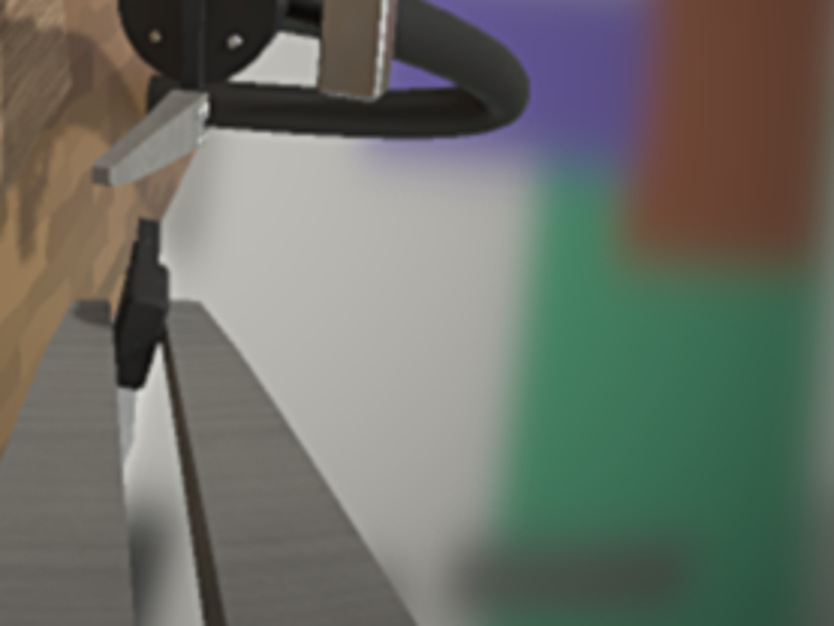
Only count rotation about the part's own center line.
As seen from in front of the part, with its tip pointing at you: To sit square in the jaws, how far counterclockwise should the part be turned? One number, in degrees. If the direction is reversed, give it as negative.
-10.1
